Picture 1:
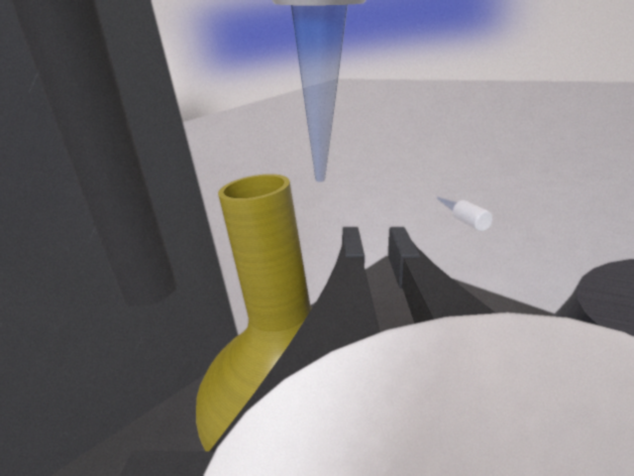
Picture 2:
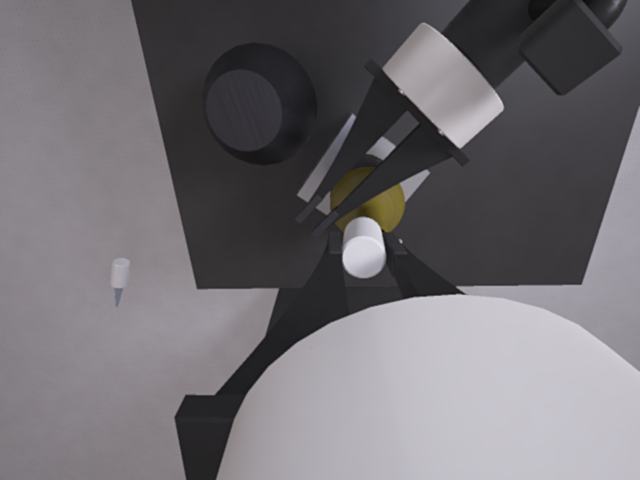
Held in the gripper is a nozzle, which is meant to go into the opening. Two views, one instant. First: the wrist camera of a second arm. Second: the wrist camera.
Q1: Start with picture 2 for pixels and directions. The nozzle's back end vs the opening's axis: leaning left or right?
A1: Left

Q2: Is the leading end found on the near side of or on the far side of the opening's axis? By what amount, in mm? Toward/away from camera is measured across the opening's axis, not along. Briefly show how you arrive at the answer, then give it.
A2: Picture 2: leading end at (362, 217), opening at (375, 238)
Picture 1: leading end at (320, 180), opening at (254, 186)
Let g be the gap along the axis, d the offset away from picture 2's camera, and s the offset to the right in picture 2
s ≈ -5.6 mm
In picture 2 it looks -15.4 mm out along the axis: 0.42 g + 0.91 d + 0.03 s = -15.4
In picture 1 it looks -1.5 mm out along the axis: 0.95 g + 0.23 d - 0.23 s = -1.5
Solving: g = 1.3 mm, d = -17.3 mm
=> 17.3 mm to the near side

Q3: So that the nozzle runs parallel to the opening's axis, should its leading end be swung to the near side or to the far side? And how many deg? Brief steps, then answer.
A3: Leading end at (362, 217)
50 mm back along its center line: (362, 240)
If it were straight, that would be at (368, 250)
The difference has a component of 10.6 px to the near side
At about 1.72 px/mm, that's 10.6 / 1.72 = 6.2 mm
Its back end leans asin(6.2 / 50) = 7° that way, so its leading end points to the far side
=> 7 degrees to the near side
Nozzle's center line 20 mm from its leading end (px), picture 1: (319, 97)
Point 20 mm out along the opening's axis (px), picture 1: (238, 109)
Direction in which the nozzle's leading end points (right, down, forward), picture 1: [0.01, 0.88, 0.48]
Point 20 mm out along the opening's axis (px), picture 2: (378, 251)
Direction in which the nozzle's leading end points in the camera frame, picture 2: [0.11, -0.31, 0.94]
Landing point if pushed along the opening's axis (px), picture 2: (362, 216)
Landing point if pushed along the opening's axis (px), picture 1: (320, 185)

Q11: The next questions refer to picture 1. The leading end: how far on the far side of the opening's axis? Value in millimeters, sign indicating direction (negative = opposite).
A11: -7.2

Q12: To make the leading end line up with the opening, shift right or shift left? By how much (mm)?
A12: 16.9 mm left

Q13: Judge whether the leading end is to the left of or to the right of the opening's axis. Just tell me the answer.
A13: Right
